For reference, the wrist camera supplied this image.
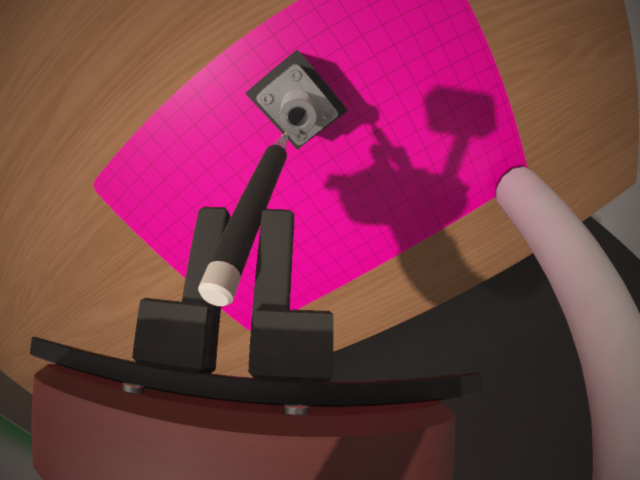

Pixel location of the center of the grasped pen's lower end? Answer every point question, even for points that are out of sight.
(286, 132)
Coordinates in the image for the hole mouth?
(297, 117)
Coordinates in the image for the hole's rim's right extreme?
(308, 116)
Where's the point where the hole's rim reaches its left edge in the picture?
(287, 117)
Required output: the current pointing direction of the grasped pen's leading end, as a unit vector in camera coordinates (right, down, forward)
[0.12, -0.70, 0.70]
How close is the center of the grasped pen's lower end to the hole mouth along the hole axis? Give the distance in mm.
Hard to tell from nearly end-on: roughly 0 to 15 mm. A look from the side would settle it.
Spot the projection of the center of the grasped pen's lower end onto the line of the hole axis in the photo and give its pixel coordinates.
(298, 122)
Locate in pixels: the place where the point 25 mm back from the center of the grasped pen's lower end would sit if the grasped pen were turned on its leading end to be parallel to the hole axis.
(286, 148)
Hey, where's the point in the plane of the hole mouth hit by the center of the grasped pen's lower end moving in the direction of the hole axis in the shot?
(287, 126)
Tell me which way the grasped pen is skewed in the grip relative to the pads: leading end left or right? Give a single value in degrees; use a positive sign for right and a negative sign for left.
7
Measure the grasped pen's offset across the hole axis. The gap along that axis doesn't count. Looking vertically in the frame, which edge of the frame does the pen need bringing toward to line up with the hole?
The top edge
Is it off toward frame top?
No
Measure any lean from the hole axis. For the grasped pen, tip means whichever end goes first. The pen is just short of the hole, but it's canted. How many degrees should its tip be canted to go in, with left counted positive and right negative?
+12°
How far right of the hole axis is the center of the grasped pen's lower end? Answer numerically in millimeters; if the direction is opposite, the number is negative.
-5.2
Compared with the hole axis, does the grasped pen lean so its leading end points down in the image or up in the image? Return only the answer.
up
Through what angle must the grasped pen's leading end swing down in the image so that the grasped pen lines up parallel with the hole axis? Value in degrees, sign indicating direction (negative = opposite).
11
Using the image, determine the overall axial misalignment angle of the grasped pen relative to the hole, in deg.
16
